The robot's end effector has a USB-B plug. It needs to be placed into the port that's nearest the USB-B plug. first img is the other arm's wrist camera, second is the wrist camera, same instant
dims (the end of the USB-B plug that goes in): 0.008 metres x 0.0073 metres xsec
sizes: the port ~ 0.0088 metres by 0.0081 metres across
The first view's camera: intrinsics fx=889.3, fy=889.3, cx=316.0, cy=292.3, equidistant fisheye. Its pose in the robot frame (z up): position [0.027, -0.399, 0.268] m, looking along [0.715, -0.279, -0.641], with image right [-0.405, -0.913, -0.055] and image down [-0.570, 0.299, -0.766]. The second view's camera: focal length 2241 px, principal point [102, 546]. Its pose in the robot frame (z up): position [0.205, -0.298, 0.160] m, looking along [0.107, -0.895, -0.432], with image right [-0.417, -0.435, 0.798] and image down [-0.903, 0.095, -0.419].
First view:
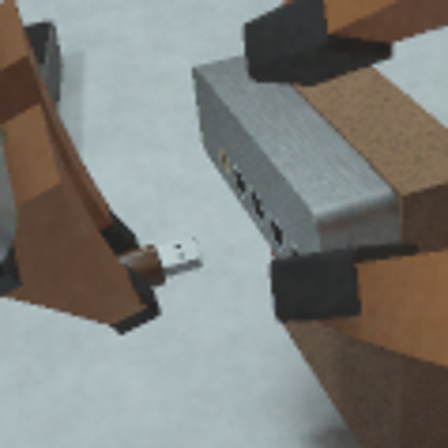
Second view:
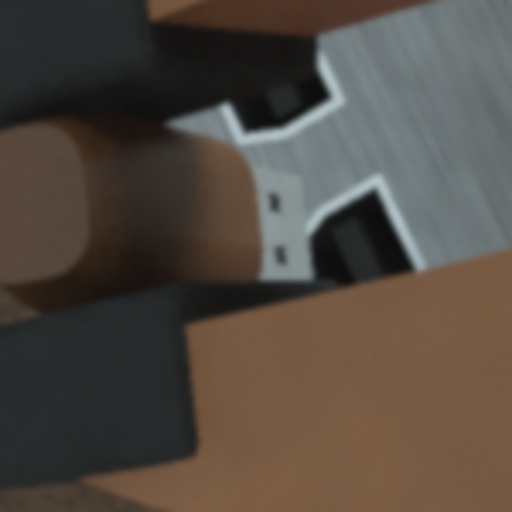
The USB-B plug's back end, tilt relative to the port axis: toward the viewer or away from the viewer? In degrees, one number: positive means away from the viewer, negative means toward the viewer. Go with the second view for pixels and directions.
1
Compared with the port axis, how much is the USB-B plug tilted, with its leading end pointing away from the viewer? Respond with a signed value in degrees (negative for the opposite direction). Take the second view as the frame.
-1
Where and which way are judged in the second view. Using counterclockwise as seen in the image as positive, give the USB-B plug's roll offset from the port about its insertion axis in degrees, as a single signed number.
-19
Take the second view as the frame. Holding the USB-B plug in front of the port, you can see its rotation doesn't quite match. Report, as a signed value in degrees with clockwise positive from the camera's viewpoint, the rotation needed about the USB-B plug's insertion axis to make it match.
-19 degrees
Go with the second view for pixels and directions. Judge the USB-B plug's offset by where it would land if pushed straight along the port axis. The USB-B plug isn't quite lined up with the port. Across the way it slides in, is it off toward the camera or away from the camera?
toward
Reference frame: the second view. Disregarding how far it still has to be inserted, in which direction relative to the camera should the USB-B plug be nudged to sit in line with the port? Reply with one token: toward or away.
away
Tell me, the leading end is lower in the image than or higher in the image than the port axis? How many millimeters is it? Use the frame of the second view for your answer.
higher, 0.7 mm
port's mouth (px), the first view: [277, 233]
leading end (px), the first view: [198, 253]
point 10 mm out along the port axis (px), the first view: [246, 243]
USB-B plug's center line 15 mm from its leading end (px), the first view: [150, 266]
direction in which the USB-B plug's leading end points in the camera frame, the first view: [0.93, -0.27, 0.25]
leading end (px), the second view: [260, 243]
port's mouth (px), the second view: [356, 259]
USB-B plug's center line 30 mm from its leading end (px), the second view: [58, 210]
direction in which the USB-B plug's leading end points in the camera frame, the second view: [0.45, -0.06, 0.89]
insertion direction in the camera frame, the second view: [0.44, -0.10, 0.90]
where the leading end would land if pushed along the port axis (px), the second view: [378, 251]
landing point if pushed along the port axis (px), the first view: [277, 229]
